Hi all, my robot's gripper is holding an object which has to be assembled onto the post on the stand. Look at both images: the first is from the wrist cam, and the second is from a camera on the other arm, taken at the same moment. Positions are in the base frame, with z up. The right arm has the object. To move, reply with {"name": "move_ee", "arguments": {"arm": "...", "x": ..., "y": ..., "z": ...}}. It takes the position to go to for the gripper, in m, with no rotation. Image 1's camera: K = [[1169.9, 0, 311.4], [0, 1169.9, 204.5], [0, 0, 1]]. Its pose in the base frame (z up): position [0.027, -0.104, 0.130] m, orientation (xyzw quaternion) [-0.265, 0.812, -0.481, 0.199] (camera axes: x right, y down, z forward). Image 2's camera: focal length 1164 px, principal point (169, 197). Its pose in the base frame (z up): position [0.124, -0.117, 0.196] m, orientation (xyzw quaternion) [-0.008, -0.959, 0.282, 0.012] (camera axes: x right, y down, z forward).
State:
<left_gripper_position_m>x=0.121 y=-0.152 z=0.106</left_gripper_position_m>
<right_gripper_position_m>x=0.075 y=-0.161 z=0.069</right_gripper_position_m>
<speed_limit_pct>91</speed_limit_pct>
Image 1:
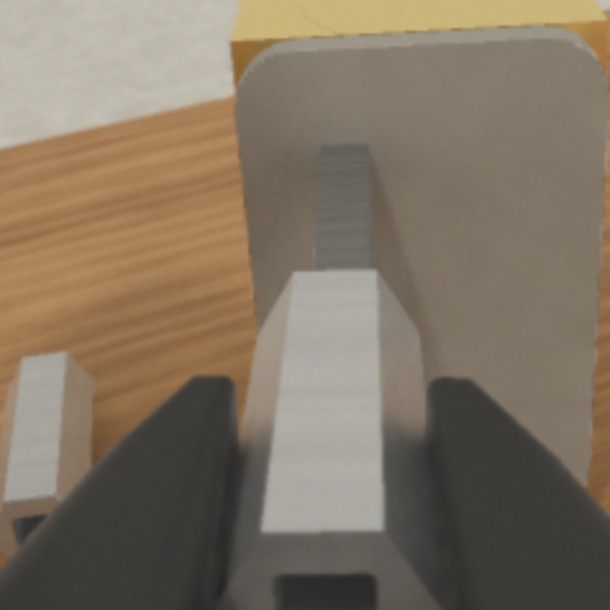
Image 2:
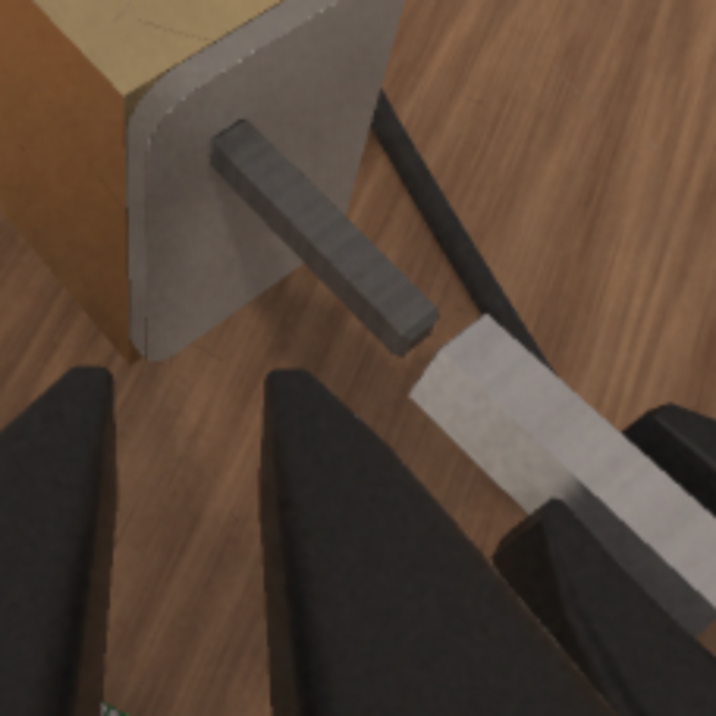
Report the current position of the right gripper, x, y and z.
x=0.075 y=-0.161 z=0.069
